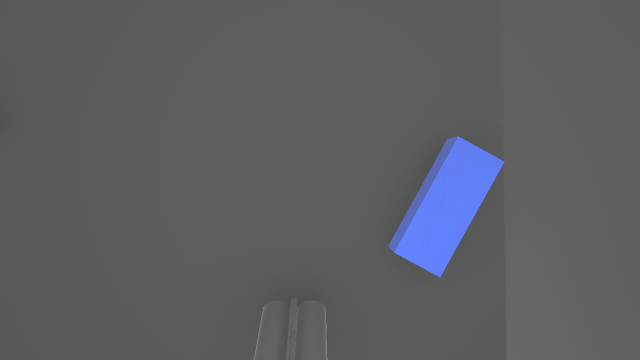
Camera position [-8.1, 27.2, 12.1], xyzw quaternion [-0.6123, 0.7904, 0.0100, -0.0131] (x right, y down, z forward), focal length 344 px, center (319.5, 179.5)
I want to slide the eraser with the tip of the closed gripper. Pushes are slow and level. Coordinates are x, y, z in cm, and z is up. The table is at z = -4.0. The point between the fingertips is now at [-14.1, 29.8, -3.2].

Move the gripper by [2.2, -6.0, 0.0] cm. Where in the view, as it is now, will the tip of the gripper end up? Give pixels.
[410, 232]

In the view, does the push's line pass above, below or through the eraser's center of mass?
Through it

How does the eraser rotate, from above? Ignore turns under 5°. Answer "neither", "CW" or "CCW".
neither
